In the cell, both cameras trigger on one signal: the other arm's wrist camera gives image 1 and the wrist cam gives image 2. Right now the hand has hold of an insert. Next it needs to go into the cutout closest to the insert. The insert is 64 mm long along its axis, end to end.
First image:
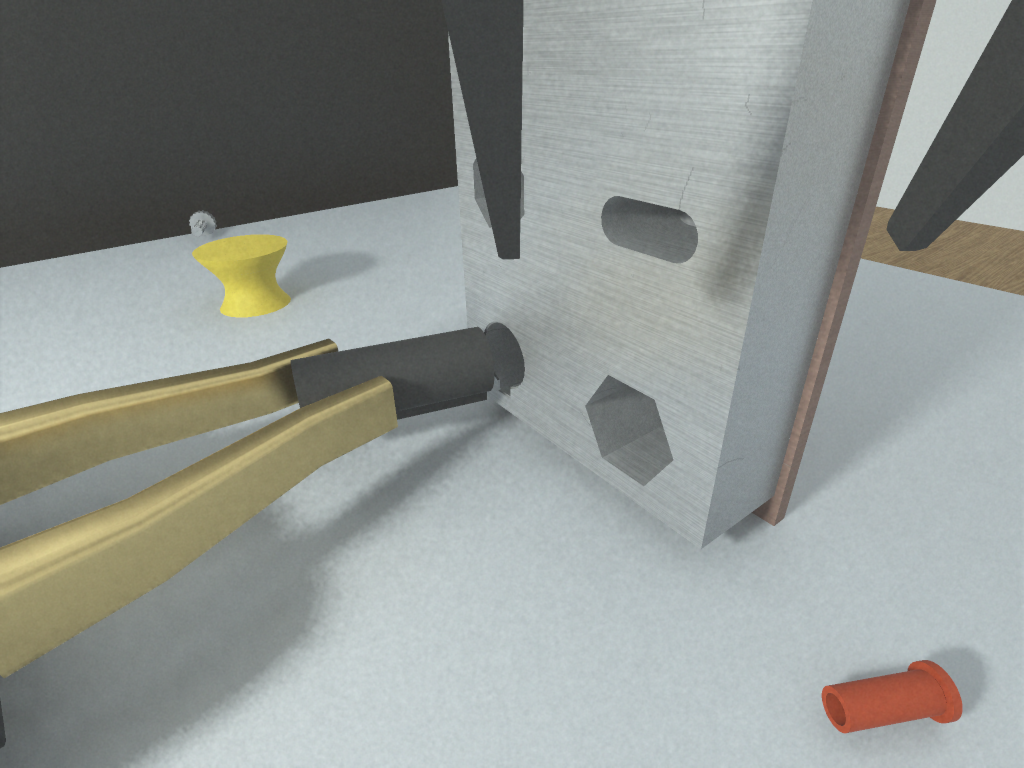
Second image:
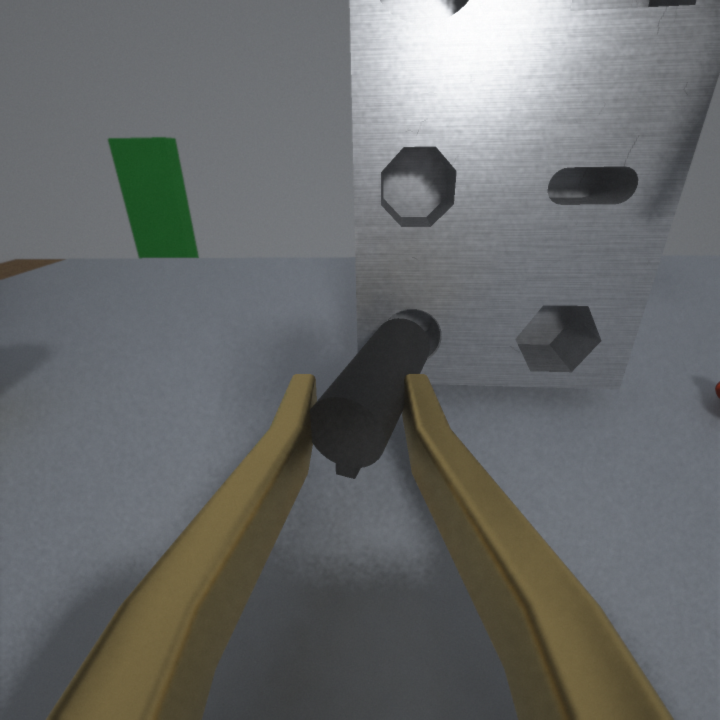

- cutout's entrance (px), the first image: [503, 355]
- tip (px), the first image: [482, 359]
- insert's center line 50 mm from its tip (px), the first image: [342, 386]
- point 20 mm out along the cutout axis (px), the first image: [456, 372]
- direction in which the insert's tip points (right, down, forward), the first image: [0.93, -0.20, 0.32]
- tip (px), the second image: [401, 345]
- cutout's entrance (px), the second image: [411, 337]
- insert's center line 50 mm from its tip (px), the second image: [361, 407]
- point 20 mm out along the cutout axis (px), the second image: [412, 358]
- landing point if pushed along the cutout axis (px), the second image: [401, 339]
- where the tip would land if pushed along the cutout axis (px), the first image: [496, 354]
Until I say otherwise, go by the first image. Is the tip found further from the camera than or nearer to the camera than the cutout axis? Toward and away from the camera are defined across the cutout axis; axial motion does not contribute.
further
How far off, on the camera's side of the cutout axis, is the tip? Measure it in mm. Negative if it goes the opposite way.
-4.1
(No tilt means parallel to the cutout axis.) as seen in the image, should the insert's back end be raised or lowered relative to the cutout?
it should be lowered.
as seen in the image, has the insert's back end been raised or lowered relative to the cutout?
it's been raised.
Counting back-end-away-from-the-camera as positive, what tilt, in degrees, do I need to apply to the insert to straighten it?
-12 degrees
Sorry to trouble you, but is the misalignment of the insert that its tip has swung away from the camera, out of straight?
No
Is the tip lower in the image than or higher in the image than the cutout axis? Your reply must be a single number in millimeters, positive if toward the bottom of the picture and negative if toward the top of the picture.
-1.3
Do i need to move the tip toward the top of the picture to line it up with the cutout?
no
